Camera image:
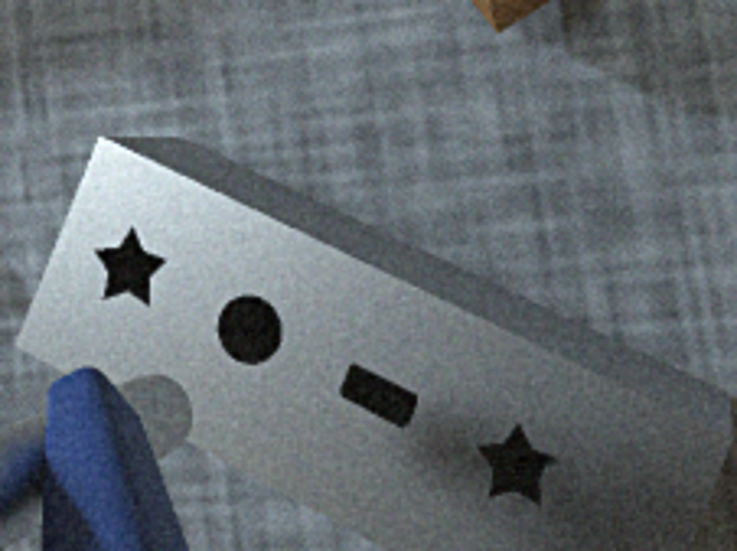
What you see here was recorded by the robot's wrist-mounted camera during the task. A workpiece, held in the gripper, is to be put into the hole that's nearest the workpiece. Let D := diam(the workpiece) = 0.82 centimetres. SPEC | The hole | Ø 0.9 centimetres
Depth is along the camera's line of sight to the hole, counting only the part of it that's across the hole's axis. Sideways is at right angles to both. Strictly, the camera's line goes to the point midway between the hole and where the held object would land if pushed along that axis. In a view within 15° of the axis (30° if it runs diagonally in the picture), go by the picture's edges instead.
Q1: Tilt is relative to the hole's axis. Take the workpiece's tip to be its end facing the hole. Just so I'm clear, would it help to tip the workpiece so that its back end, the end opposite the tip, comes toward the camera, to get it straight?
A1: No
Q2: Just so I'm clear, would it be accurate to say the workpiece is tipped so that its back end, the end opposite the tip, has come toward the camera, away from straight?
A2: Yes
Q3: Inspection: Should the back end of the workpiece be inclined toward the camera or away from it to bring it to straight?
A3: The back end should be inclined 4° away from the camera.
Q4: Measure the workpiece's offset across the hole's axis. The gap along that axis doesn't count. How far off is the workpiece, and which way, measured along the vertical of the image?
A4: 4 mm toward the bottom
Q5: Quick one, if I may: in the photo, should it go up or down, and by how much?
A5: Up, 4 mm
